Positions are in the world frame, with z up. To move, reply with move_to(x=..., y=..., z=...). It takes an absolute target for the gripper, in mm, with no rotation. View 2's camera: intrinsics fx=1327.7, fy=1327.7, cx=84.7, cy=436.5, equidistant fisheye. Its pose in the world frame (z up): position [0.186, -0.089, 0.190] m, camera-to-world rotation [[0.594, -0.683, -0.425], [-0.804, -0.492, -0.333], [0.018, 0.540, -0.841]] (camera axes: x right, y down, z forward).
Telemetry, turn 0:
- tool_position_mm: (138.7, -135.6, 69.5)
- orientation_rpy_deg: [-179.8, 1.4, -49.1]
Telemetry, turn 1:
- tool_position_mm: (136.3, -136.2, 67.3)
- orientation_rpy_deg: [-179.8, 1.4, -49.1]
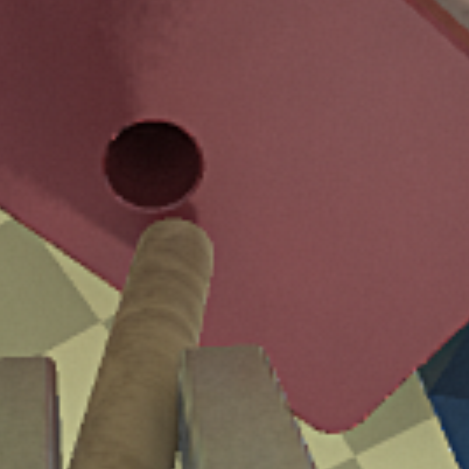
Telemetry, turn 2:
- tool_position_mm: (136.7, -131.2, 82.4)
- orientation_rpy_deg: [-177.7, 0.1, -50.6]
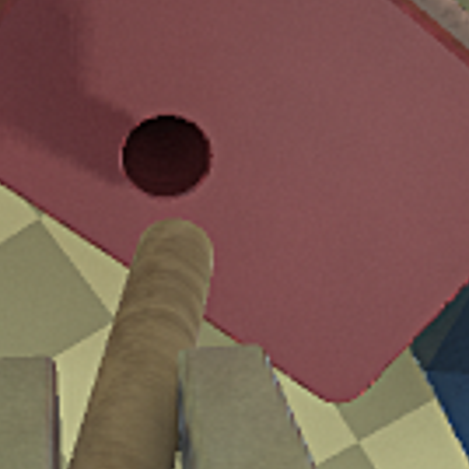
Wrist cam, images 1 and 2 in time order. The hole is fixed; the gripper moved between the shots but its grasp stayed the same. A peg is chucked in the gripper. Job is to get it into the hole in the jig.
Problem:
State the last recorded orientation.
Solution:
[-177.7, 0.1, -50.6]

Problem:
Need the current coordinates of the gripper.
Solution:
(136.7, -131.2, 82.4)
